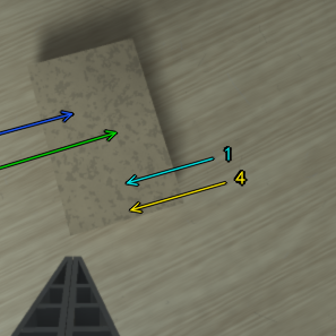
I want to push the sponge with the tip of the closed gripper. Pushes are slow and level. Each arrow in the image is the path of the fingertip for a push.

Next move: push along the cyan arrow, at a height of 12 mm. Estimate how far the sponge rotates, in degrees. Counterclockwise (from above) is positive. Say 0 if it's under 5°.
-26
